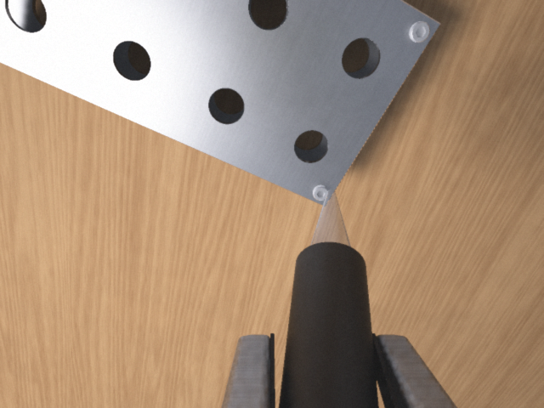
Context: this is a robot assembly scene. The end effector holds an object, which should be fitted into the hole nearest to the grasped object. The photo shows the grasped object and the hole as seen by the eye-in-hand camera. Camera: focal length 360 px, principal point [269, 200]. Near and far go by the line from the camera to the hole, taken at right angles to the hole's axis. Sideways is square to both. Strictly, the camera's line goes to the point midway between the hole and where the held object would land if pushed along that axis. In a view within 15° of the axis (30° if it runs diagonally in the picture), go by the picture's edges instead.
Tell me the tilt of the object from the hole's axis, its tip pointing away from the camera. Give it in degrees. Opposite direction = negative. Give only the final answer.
-6.4
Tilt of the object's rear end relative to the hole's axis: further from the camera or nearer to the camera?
further
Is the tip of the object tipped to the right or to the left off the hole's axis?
right
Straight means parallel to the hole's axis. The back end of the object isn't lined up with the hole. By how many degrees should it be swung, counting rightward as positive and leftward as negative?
+11.1°
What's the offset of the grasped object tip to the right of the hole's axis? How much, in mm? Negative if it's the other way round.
1.7
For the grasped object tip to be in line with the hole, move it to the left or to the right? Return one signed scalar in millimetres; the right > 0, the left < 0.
-1.7
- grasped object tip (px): [331, 192]
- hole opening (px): [311, 147]
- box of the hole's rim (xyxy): [294, 130, 328, 163]
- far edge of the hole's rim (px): [316, 162]
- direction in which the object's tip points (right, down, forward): [0.14, -0.60, 0.79]
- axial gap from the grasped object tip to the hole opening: 41.9 mm
